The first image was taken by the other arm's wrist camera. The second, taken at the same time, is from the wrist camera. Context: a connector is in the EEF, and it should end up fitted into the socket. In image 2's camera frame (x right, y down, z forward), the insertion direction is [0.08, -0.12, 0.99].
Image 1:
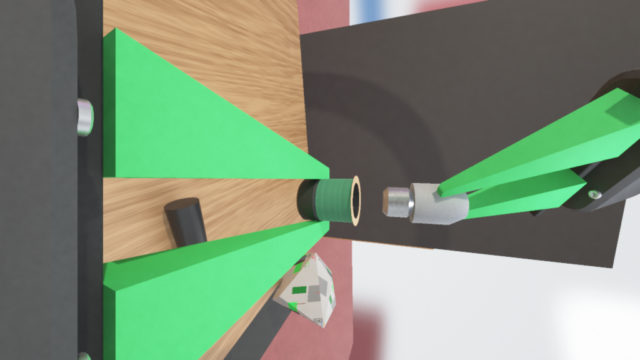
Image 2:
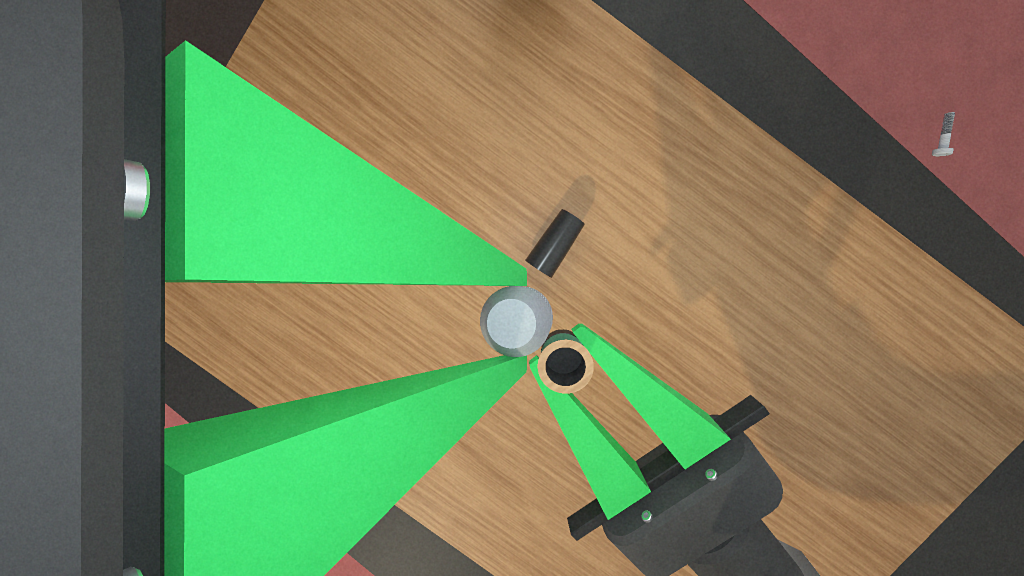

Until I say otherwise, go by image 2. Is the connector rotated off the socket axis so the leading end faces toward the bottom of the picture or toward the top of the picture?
down

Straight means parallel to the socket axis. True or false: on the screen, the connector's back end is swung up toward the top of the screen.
True

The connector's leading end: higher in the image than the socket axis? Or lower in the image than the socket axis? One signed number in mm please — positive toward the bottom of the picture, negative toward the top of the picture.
-22

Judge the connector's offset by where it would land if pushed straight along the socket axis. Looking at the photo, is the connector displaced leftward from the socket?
Yes

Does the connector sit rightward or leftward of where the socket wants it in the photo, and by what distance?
Leftward, 15 mm

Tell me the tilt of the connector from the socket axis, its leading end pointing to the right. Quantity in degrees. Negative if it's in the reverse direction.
4

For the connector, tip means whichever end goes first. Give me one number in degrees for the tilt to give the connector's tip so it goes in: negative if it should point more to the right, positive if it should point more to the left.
+4°
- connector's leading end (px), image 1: [382, 201]
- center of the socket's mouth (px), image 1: [356, 200]
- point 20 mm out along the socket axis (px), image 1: [406, 201]
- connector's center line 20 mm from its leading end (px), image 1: [424, 203]
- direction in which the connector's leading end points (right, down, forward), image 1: [-0.98, -0.03, 0.20]
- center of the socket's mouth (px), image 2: [565, 366]
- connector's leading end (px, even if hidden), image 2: [526, 314]
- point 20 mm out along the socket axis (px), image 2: [569, 386]
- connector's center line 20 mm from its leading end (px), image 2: [519, 318]
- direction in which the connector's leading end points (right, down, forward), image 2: [0.14, 0.00, 0.99]
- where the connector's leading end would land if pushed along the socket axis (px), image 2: [527, 310]
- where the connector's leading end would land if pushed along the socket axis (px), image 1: [365, 200]

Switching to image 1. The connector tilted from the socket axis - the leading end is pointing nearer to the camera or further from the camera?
nearer

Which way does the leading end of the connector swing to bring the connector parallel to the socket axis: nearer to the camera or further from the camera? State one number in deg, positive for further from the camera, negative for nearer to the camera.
8

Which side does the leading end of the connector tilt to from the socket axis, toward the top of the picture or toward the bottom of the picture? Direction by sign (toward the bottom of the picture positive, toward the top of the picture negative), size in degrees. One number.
-1
